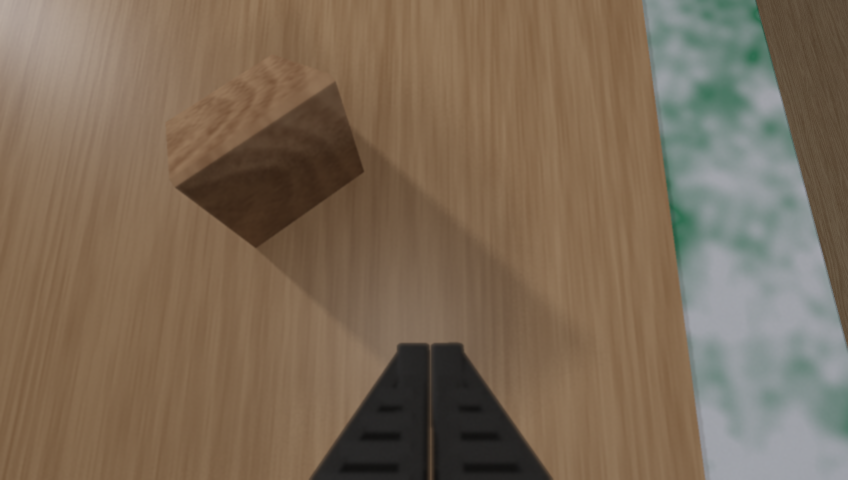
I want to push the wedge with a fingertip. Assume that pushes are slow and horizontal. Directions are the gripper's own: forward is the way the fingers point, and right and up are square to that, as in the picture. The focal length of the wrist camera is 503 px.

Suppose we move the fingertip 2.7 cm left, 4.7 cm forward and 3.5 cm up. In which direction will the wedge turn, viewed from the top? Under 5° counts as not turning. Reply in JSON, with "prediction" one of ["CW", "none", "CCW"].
{"prediction": "CCW"}

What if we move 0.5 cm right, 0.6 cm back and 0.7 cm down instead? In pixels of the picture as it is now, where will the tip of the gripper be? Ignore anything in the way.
(460, 415)
